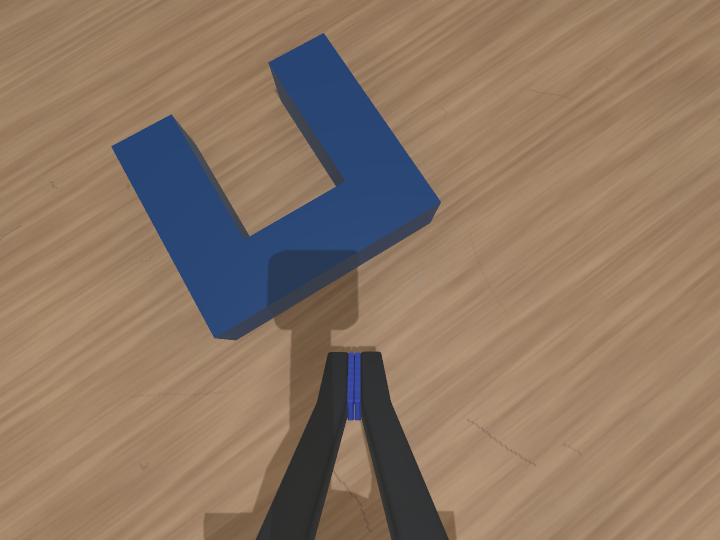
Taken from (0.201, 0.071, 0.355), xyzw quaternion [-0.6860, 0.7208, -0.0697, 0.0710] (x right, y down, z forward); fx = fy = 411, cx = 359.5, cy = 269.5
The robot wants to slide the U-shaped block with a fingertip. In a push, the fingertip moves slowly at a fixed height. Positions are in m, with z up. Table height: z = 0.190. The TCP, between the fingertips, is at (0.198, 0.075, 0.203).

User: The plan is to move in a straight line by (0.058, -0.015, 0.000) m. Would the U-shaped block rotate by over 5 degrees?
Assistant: Yes.
